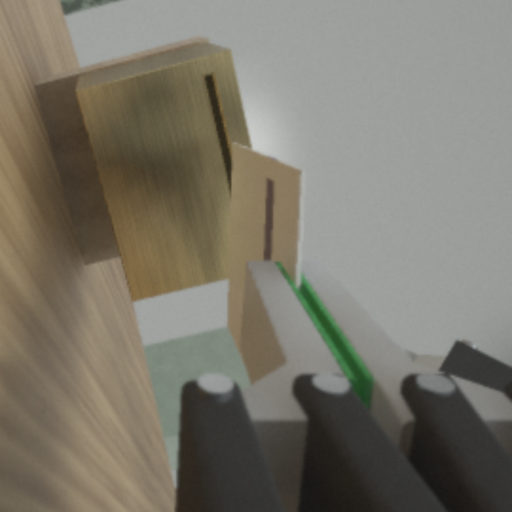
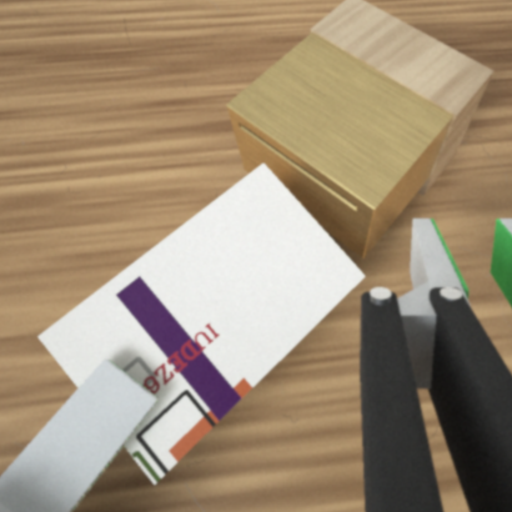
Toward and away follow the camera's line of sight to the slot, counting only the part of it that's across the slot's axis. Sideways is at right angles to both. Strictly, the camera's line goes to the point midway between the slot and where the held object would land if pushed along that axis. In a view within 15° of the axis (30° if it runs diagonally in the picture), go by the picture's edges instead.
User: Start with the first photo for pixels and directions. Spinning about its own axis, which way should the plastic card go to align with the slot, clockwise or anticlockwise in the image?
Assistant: It should go anticlockwise.
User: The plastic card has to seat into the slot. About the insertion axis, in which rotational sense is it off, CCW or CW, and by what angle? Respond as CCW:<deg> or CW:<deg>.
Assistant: CW:15
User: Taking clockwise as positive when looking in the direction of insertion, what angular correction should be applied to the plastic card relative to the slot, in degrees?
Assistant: -15°
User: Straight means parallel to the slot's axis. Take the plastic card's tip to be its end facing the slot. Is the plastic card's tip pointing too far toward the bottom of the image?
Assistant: Yes
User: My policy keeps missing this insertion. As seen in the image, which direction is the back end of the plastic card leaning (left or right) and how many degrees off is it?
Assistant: Left, 2 degrees
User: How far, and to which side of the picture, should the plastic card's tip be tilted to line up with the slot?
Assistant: 2° to the left
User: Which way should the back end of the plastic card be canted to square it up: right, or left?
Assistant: It should be canted right.
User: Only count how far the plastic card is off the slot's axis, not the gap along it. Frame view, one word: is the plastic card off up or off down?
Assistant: down
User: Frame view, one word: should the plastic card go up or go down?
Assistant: up
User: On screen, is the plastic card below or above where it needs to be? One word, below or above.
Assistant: below
